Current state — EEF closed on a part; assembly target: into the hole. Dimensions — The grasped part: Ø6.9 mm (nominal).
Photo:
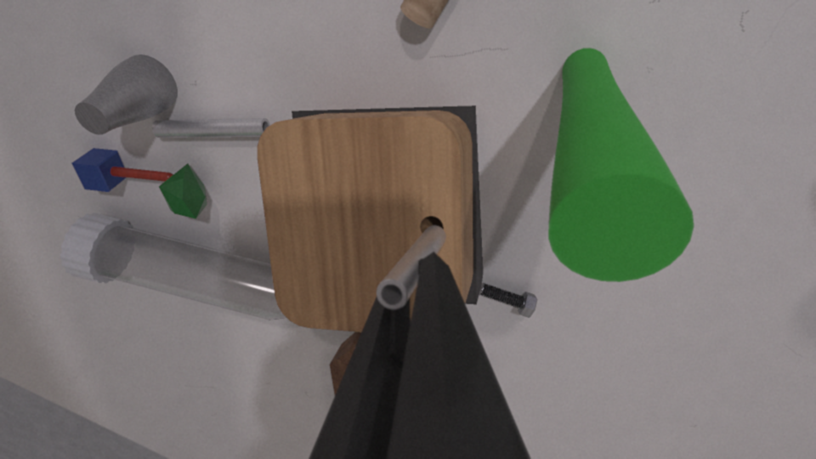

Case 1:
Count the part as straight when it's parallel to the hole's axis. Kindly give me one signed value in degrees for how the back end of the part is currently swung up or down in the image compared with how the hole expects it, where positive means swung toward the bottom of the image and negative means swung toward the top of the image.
-2°
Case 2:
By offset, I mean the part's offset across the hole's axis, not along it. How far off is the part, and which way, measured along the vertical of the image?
2 mm toward the bottom
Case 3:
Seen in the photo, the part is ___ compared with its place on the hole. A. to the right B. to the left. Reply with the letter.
A
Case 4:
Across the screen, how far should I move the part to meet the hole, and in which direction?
1 mm to the left
